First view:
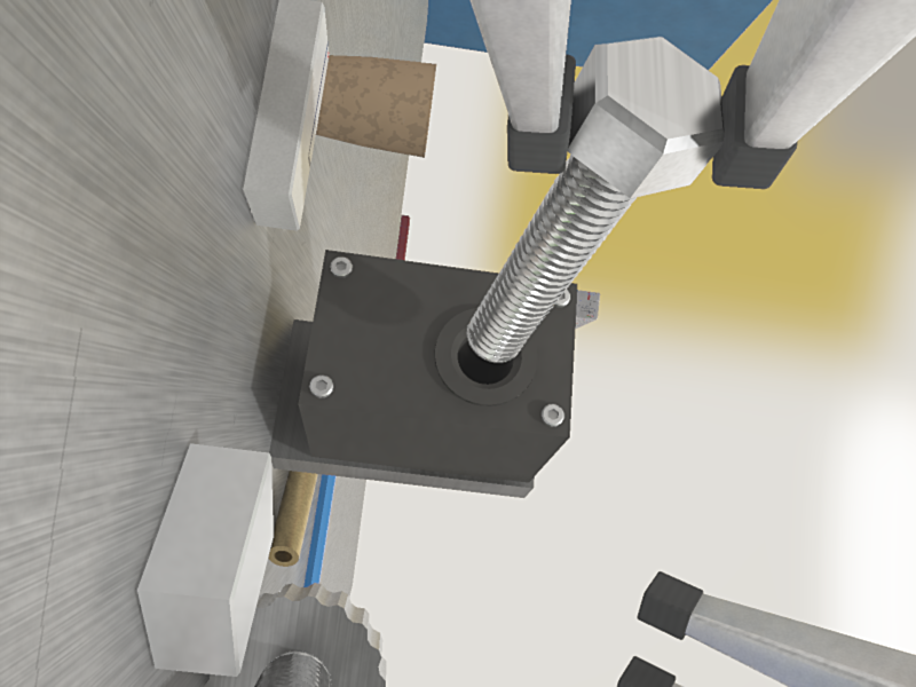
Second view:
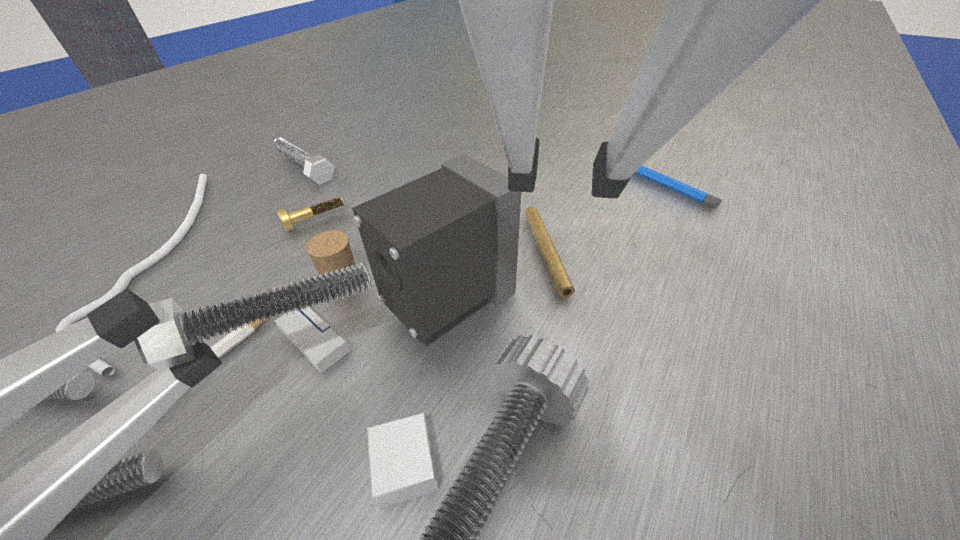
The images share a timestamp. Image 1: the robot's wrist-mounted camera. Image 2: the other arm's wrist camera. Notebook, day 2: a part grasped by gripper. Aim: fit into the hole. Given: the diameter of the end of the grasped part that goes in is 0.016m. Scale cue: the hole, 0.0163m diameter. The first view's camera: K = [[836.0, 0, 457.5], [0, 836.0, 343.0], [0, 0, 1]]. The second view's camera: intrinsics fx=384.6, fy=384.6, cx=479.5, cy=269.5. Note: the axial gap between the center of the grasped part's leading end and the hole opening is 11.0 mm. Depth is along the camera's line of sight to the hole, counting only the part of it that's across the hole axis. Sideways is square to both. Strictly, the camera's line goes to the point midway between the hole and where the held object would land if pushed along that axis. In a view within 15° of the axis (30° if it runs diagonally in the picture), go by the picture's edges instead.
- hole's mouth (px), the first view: (486, 354)
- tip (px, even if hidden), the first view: (493, 337)
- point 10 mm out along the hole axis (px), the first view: (491, 342)
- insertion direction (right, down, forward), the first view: [-0.10, 0.36, 0.93]
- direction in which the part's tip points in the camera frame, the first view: [-0.28, 0.46, 0.84]
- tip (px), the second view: (366, 276)
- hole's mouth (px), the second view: (384, 268)
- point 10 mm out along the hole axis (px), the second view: (368, 276)
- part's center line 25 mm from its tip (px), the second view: (318, 290)
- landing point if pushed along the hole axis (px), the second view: (383, 266)
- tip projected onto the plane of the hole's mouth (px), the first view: (487, 351)

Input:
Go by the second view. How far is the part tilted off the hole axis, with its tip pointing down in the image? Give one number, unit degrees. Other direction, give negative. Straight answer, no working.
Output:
12.6

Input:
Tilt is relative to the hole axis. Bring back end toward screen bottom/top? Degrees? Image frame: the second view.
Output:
Toward screen bottom, 12.6°

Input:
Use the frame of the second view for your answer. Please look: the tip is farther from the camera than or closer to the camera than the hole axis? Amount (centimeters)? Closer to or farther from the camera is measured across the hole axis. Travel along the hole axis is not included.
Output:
0.05 cm farther

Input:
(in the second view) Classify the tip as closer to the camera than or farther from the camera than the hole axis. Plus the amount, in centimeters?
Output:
0.05 cm farther

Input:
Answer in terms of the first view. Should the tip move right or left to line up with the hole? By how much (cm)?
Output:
0.00 cm
